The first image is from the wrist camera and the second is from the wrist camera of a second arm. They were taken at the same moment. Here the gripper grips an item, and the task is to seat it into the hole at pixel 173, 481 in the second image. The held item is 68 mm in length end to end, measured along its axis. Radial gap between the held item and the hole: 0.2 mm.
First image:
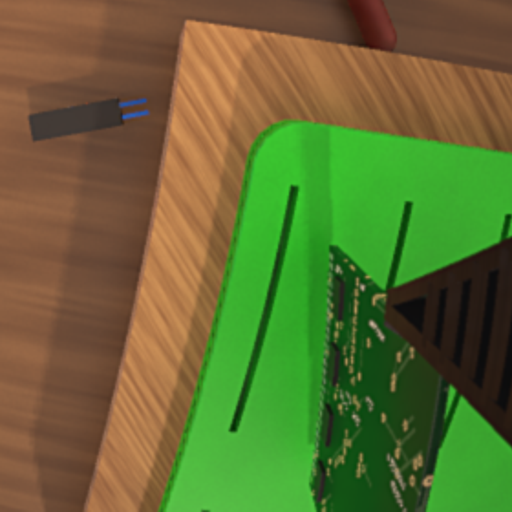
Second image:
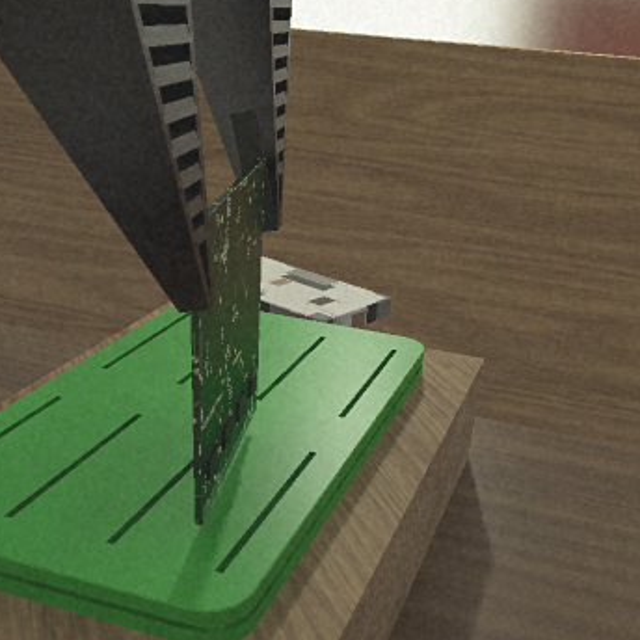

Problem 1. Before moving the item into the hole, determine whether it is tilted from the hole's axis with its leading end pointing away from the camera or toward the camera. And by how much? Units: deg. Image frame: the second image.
away, 3°

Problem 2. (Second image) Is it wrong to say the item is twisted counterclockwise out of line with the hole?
No

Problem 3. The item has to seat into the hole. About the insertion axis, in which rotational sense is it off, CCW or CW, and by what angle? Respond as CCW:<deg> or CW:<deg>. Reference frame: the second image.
CCW:12

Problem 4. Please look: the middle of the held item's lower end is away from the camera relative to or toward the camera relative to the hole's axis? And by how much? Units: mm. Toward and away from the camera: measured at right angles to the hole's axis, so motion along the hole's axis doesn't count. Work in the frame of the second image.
away, 4 mm

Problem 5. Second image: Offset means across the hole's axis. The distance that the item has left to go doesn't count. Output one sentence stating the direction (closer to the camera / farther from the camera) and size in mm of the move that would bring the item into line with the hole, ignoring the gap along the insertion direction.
Move it 4 mm closer to the camera.

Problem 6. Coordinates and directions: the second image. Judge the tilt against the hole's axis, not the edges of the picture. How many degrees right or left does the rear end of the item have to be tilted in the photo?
2° left.
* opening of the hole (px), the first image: (377, 330)
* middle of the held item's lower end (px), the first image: (325, 373)
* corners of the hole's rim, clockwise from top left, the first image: (404, 203), (412, 204), (345, 441), (337, 441)
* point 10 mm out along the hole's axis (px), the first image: (391, 346)
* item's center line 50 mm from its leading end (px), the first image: (379, 493)
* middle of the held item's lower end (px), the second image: (229, 460)
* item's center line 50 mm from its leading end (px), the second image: (231, 271)
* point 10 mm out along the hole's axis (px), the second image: (171, 447)
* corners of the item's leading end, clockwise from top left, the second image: (250, 409), (256, 410), (202, 524), (196, 523)
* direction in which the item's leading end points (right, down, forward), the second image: [-0.09, 0.80, 0.59]
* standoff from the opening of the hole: 4 mm
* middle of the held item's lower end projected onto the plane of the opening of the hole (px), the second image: (229, 472)
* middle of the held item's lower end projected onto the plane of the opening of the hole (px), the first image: (322, 366)
